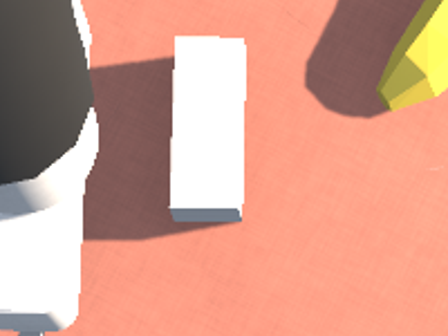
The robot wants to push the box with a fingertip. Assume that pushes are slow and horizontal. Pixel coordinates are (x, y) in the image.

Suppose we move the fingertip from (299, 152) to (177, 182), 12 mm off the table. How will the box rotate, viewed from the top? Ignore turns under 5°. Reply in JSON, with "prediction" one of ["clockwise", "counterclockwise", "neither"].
{"prediction": "clockwise"}
